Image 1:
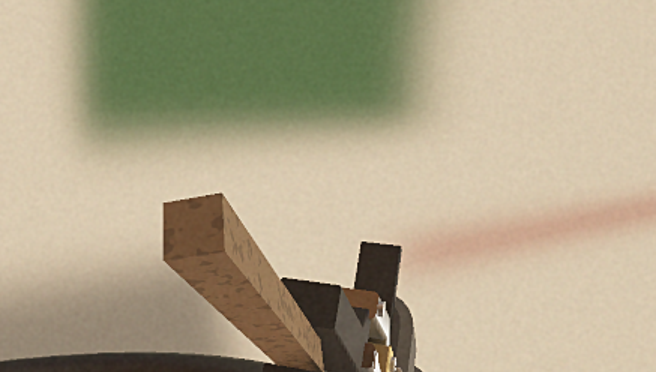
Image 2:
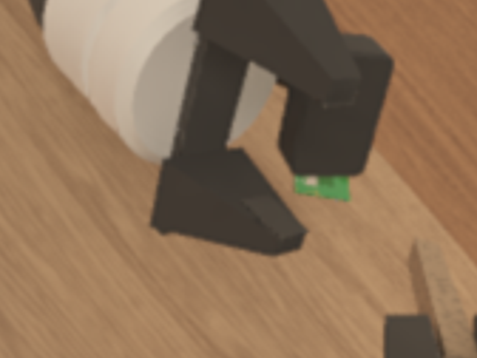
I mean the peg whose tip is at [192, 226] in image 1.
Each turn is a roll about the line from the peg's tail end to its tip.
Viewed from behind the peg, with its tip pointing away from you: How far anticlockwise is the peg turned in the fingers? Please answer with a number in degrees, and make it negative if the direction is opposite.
-16
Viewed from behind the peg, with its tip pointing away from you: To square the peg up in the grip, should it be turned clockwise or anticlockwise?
Anticlockwise
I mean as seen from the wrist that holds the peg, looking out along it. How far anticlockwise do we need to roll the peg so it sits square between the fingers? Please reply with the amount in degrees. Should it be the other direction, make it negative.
+16
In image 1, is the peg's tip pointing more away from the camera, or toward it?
Toward
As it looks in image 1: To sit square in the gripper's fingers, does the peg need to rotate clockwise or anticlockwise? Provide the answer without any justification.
Clockwise
